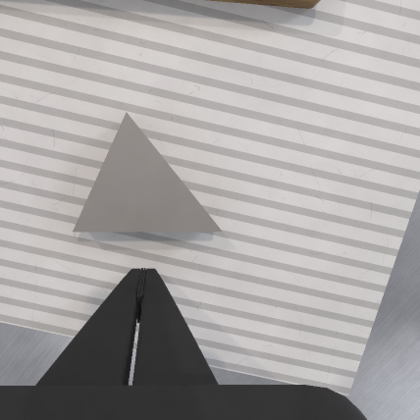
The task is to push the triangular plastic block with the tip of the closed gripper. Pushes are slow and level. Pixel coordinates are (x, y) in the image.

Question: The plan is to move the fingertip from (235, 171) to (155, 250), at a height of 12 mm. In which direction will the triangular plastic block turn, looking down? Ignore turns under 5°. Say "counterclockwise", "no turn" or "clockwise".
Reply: clockwise
